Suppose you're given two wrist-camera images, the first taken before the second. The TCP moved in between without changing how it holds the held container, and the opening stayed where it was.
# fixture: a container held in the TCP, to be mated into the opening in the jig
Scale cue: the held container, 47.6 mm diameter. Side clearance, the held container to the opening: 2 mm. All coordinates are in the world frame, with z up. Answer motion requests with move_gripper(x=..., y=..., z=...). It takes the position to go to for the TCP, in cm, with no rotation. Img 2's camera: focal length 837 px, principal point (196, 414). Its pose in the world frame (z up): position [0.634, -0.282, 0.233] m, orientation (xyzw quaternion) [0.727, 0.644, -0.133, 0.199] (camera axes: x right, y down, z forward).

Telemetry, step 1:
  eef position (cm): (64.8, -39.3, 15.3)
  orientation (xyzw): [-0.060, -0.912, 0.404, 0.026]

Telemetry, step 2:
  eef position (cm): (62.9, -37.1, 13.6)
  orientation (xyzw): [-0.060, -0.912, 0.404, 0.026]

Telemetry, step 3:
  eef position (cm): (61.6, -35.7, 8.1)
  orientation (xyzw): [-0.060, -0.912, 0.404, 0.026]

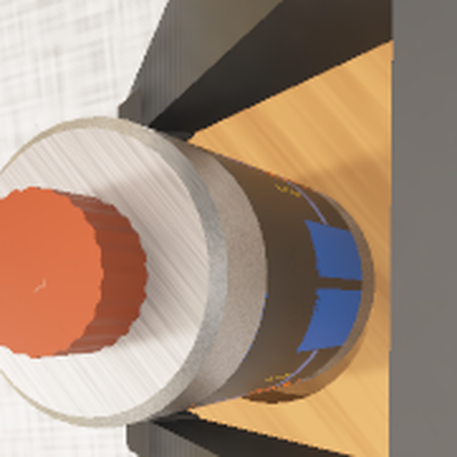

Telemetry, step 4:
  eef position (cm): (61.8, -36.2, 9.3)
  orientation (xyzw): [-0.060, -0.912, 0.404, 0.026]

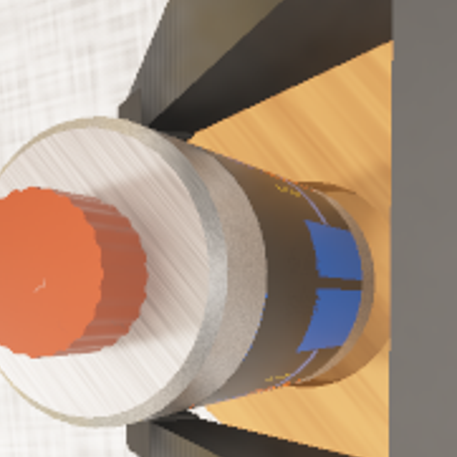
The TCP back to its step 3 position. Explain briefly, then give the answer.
Now at (61.8, -36.2, 9.3)
Move by (-0.2, 0.5, -1.2)
x: 61.8 - 0.2 = 61.6
y: -36.2 + 0.5 = -35.7
z: 9.3 - 1.2 = 8.1
So: move_gripper(x=61.6, y=-35.7, z=8.1)
